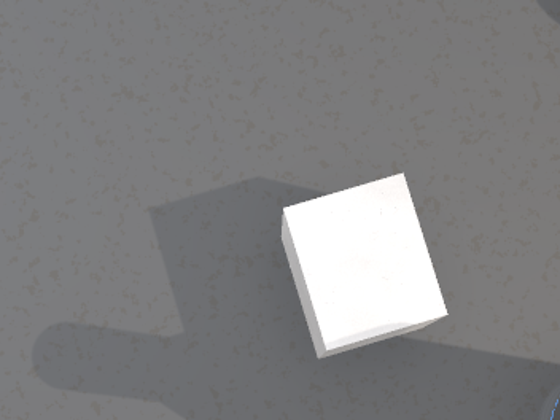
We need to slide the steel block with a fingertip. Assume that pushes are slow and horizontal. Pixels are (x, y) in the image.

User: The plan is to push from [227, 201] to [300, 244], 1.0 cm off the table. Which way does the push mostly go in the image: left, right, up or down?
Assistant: right

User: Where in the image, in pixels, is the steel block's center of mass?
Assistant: [357, 272]

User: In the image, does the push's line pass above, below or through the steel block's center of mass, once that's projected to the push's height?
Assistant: Through it

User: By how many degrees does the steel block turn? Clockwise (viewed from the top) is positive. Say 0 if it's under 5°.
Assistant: 0
